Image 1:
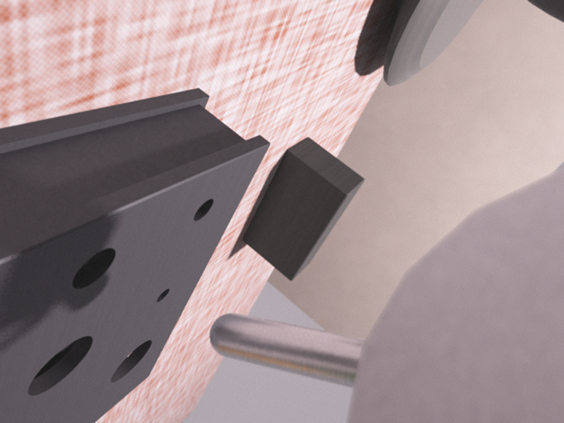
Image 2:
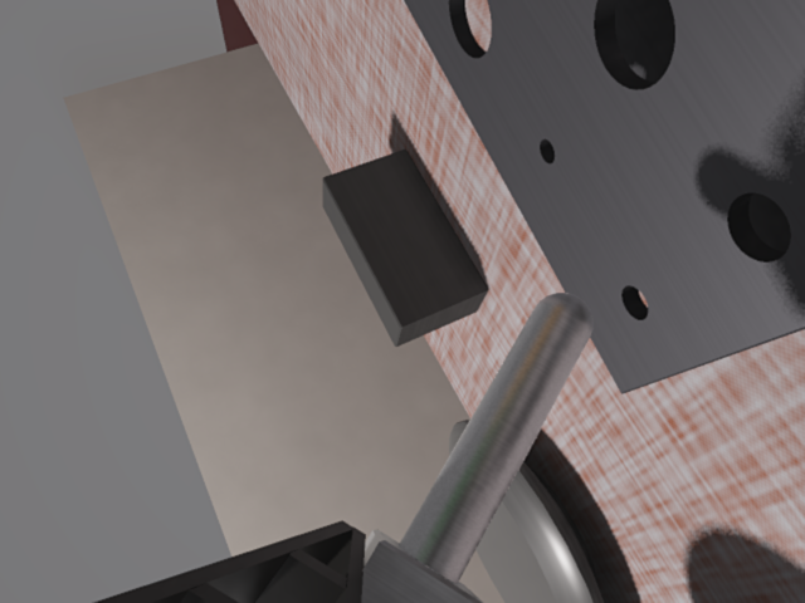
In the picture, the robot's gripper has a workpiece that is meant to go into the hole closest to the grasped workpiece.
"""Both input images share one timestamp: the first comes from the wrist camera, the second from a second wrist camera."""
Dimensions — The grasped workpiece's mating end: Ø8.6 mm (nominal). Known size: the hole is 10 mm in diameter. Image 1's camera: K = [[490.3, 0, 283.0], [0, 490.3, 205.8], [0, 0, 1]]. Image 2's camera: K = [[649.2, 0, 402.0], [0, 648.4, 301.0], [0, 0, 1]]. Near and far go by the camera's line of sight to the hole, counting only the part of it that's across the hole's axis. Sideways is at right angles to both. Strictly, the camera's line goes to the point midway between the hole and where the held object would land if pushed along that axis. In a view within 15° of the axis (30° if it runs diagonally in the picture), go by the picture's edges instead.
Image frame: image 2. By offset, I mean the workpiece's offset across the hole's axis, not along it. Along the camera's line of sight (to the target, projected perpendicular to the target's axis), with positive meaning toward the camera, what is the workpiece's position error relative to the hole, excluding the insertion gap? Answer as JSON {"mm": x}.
{"mm": -10.3}
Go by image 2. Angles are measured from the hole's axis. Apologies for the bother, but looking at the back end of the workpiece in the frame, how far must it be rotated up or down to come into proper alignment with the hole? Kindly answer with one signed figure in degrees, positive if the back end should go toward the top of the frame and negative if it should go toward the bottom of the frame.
+33.5°
